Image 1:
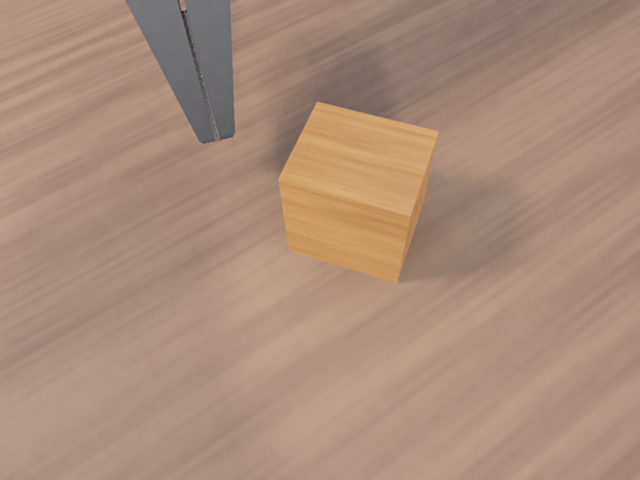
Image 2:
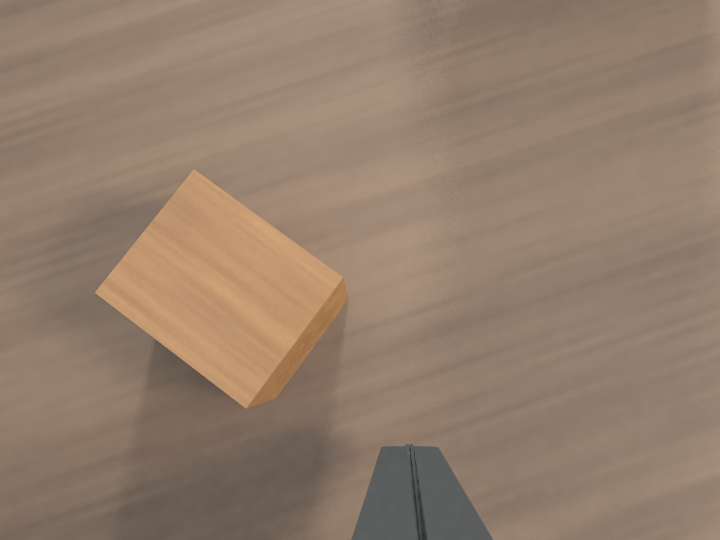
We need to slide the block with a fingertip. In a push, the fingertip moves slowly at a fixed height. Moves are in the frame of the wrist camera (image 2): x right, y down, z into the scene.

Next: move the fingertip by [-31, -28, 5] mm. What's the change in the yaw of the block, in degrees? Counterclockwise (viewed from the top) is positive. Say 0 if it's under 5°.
0

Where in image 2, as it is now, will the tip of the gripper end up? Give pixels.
[276, 331]
